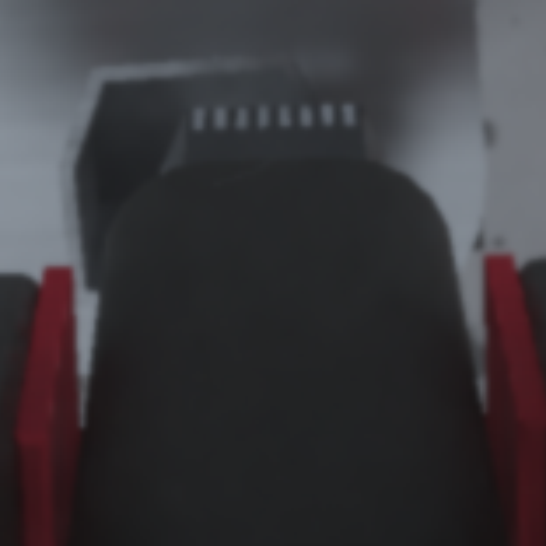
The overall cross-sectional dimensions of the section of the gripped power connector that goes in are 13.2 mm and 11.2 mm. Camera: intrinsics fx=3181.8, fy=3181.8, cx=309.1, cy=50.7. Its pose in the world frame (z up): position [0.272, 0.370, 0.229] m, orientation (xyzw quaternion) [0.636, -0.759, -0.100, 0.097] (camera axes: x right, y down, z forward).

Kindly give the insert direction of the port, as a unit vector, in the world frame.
[0.00, 0.00, -1.00]
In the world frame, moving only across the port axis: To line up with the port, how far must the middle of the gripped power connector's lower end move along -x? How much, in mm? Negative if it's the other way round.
-1
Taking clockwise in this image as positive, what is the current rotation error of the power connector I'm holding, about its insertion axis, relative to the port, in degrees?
+3°
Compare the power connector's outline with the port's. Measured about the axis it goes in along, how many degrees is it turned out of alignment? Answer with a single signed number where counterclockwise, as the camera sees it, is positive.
-3 degrees
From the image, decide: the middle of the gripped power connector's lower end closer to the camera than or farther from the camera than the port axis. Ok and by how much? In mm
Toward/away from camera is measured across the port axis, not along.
1 mm farther
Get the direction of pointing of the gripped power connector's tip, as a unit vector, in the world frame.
[0.00, 0.00, -1.00]
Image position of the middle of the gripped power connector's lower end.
[276, 204]
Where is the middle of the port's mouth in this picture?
[202, 179]
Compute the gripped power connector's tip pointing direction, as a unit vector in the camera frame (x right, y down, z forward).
[-0.02, -0.27, 0.96]
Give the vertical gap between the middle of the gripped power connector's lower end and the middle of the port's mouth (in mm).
3
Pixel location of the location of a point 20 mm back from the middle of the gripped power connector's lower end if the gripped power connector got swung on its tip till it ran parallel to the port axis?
[280, 339]
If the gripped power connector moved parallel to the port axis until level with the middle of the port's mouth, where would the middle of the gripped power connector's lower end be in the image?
[276, 189]
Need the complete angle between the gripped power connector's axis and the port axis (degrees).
0
